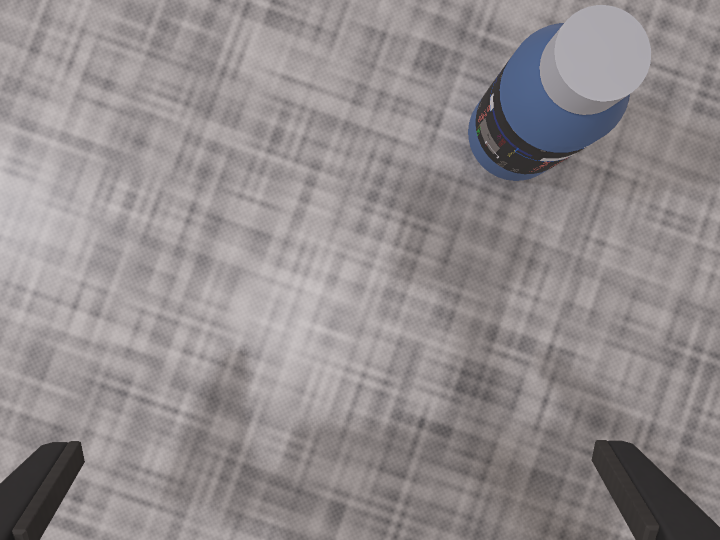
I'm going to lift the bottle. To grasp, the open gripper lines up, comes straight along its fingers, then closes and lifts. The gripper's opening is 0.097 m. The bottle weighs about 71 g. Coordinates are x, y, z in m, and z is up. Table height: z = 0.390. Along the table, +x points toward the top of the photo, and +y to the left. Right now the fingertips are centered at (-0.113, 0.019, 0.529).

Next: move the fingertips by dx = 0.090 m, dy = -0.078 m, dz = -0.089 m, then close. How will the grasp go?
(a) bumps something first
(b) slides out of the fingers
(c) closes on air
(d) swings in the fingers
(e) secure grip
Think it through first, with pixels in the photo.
Open fingertips: (427, 116) and (705, 120)
Their height above the table: 0.050 m
Way in: clear.
The fingers overlap it by 0.021 m from their tips.
Width at the pads: 0.038 m
Once gripped, the pads press on it about 20° from head-on.
Weight: about 71 g
Center of mass: (546, 105)
The pads can hold that.
Answer: e

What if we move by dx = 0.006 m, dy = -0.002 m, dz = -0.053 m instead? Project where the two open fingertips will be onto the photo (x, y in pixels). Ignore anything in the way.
(174, 379) and (522, 379)
